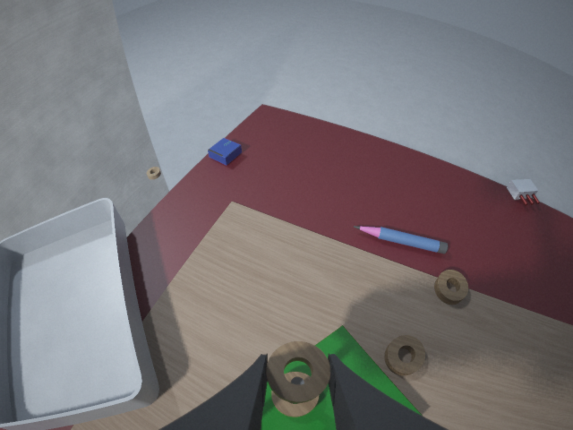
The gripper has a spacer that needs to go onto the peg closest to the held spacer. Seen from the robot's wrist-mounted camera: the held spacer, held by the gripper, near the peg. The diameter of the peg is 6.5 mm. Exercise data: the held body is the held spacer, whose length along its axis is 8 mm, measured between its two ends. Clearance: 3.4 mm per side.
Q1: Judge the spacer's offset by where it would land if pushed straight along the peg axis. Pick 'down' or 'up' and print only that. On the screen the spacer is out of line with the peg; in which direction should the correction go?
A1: down
